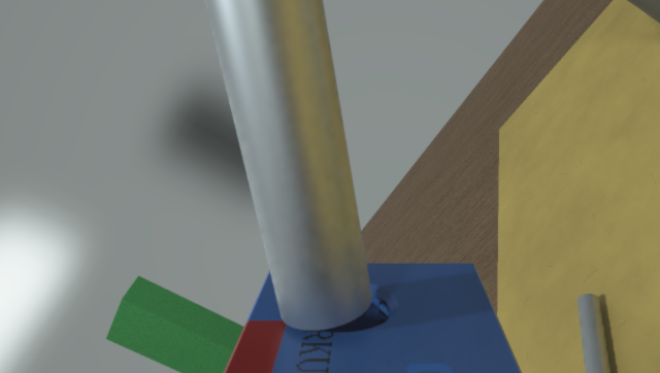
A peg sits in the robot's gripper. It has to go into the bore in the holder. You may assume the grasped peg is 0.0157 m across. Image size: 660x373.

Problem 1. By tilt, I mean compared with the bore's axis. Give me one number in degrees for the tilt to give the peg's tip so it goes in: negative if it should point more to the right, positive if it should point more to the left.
+9°
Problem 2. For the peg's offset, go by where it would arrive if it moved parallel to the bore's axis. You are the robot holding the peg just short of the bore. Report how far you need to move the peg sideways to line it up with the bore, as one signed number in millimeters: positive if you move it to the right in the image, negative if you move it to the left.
+2.9 mm
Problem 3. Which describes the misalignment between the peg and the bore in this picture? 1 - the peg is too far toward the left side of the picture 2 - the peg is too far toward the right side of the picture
1
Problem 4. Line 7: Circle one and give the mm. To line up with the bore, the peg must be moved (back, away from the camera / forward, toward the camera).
Back, away from the camera, 3.7 mm
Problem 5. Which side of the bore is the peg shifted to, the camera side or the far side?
The camera side, 3.7 mm.
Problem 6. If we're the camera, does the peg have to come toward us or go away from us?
away from us
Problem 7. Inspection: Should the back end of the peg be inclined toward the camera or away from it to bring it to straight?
The back end should be inclined 3° away from the camera.
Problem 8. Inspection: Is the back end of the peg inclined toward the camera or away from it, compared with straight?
The back end is inclined 3° toward the camera.
